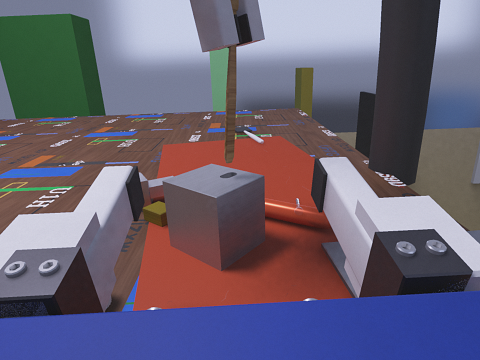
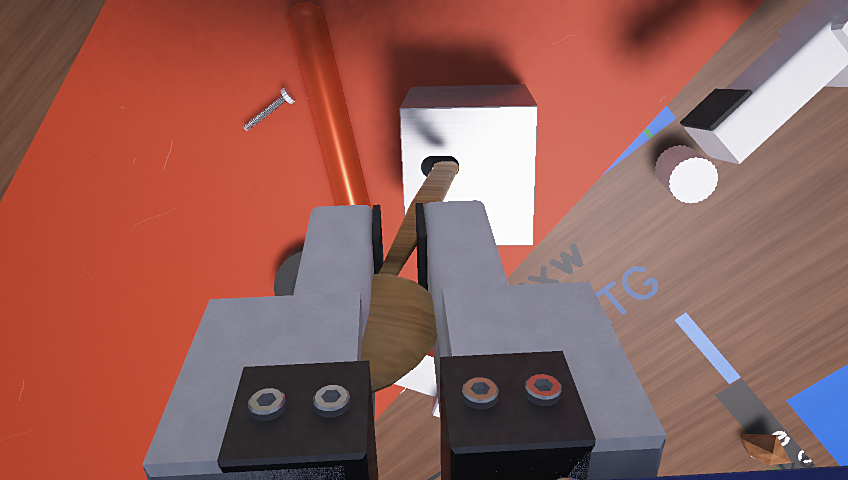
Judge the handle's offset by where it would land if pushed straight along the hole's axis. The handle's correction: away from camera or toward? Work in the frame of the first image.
Away from the camera.

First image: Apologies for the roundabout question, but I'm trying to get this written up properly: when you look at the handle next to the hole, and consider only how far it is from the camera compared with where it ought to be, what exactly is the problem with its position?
It's too close to the camera

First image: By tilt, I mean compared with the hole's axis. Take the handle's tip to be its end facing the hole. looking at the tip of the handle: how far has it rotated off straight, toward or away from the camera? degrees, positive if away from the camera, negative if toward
-4°

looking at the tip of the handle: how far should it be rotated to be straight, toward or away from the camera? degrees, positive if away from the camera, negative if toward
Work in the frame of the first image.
+4°

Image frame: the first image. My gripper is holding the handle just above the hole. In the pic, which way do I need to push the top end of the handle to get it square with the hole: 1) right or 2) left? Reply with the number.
2

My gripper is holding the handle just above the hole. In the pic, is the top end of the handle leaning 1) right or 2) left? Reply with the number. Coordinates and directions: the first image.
1

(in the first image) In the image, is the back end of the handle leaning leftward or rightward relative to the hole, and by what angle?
Rightward, 5°

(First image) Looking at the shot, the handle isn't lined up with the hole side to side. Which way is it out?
Right

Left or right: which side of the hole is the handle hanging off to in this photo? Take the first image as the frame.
right
